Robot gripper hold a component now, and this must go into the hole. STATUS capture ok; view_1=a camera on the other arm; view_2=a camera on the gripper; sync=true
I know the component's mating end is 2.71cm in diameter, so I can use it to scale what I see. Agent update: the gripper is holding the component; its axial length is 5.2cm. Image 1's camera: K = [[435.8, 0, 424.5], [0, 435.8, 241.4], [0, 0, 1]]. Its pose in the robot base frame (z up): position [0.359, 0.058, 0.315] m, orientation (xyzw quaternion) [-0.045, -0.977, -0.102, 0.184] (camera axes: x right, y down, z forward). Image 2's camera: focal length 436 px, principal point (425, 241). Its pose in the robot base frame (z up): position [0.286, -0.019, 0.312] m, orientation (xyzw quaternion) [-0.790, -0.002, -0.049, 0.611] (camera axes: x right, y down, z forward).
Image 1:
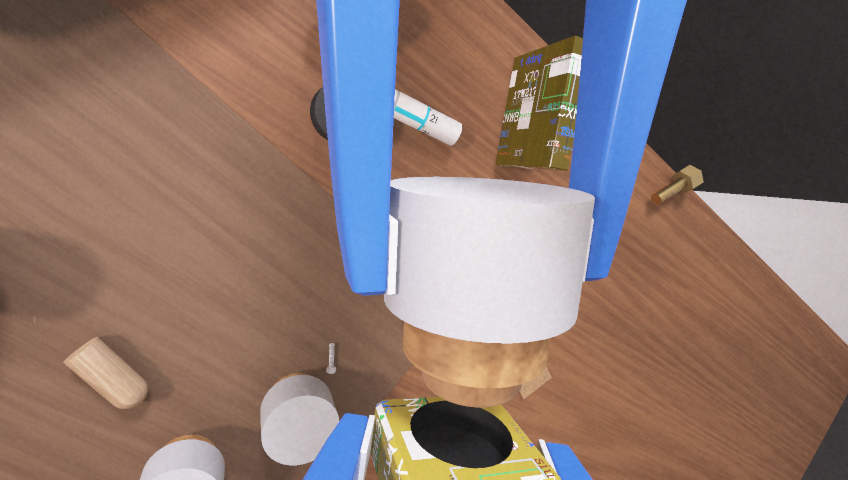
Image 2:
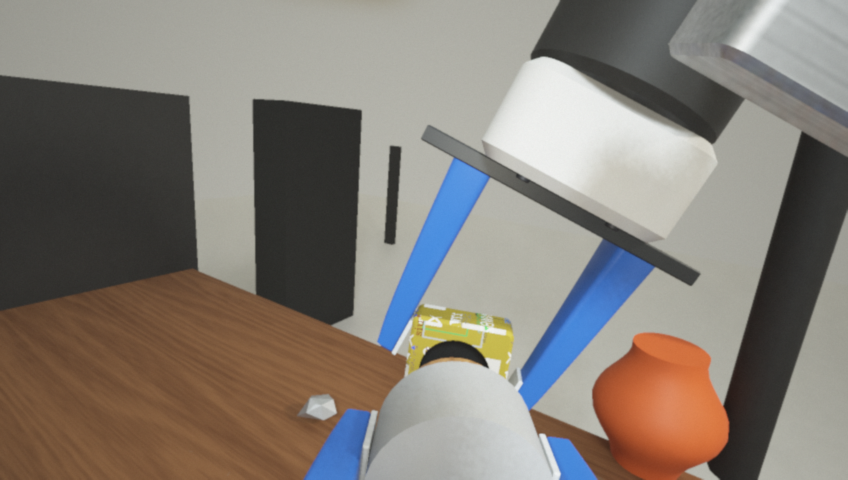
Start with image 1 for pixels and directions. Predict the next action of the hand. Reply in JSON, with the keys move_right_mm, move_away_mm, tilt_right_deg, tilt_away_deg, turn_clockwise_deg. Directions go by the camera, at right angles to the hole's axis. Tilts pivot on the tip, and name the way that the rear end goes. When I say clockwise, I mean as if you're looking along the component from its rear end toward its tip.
{"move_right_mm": 0.0, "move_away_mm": 0.0, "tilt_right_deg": 5, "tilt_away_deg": 3, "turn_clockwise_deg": 0}
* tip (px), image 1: (471, 378)
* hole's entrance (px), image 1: (461, 430)
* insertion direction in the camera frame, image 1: [-0.15, 0.97, 0.21]
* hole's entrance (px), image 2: (454, 374)
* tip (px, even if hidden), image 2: (451, 394)
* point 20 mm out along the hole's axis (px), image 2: (450, 400)
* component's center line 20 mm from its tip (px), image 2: (453, 427)
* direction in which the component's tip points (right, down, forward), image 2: [0.03, -0.19, 0.98]
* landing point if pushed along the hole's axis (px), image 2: (454, 374)
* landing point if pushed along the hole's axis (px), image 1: (461, 430)
